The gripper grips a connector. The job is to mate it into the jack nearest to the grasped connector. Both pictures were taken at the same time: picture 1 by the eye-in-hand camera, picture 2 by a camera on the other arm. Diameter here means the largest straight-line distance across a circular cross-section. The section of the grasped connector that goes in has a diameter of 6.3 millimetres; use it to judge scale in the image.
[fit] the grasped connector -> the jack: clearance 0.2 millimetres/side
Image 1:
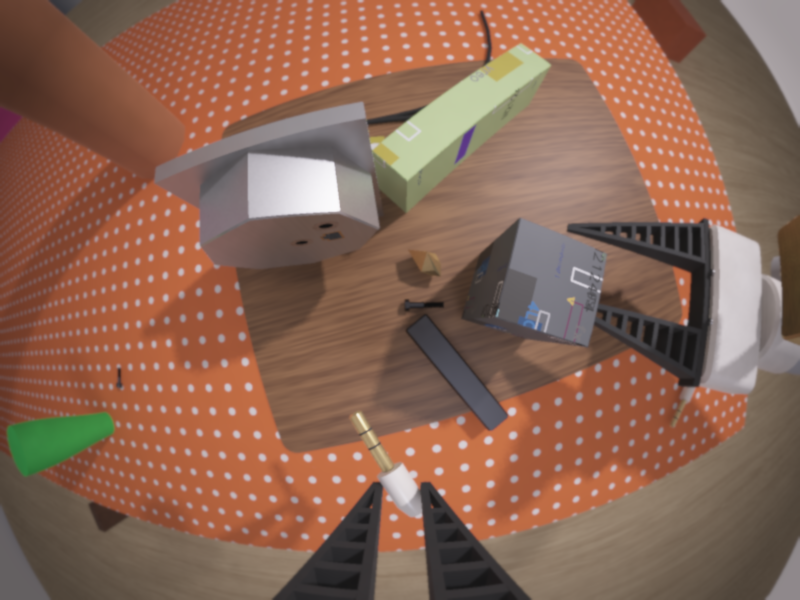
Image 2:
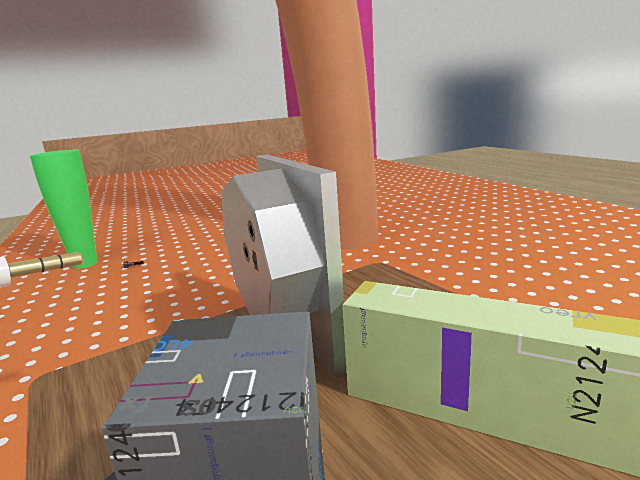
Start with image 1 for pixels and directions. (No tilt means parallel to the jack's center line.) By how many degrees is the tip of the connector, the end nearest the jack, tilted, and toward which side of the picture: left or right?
19° to the left

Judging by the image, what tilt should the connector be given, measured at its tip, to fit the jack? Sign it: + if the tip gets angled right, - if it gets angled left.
19°

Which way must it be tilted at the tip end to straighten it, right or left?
right

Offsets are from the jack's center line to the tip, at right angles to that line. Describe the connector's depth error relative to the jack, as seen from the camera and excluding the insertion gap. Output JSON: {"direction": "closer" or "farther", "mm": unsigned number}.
{"direction": "closer", "mm": 4.2}

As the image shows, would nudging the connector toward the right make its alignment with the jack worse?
No

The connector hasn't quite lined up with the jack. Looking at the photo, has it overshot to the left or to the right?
It has overshot to the left.

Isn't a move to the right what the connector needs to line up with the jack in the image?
Yes

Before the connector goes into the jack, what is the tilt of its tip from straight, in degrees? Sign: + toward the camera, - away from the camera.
-12°

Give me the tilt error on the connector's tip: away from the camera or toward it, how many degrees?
Away from the camera, 12°
